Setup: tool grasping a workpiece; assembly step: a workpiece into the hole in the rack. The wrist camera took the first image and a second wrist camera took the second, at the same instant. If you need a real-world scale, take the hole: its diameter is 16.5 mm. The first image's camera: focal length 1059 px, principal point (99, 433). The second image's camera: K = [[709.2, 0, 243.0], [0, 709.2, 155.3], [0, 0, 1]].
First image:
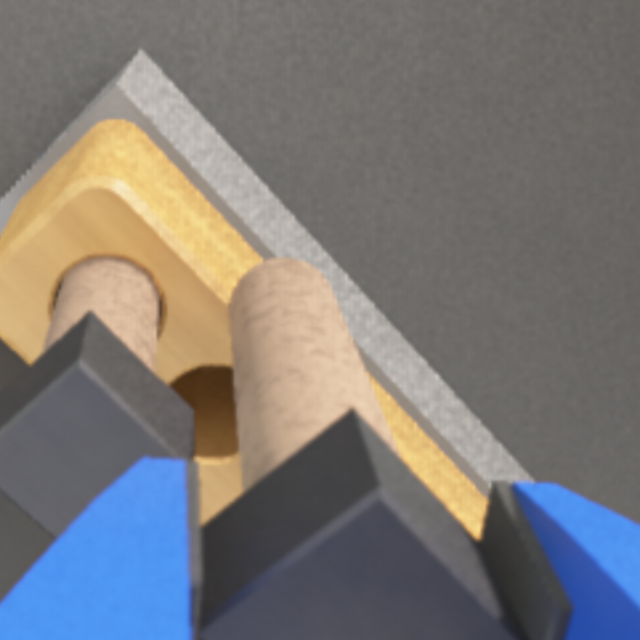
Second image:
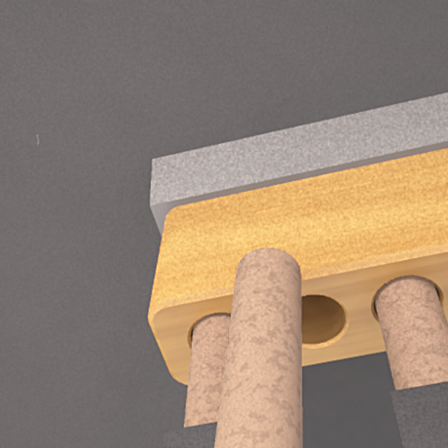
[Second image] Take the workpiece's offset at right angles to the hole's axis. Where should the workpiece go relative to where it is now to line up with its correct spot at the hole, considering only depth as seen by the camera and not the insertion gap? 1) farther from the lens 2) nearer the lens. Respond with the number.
1
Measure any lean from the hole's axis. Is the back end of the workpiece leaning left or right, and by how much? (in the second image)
Left, 4°
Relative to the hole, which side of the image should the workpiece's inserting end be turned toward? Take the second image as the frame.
Left
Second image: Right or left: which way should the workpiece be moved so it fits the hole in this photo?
right
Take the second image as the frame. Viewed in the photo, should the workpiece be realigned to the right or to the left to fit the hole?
Right
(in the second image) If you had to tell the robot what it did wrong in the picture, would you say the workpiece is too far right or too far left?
I'd say it's too far left.
